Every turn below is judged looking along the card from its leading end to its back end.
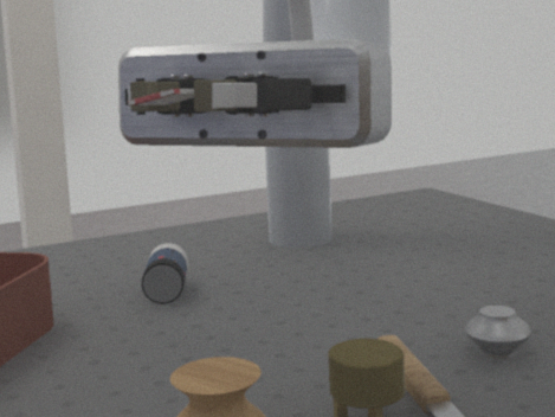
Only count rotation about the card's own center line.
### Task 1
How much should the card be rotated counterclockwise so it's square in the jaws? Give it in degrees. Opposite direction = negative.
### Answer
-12
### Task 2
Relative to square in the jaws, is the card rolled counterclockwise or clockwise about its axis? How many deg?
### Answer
Counterclockwise, 12°
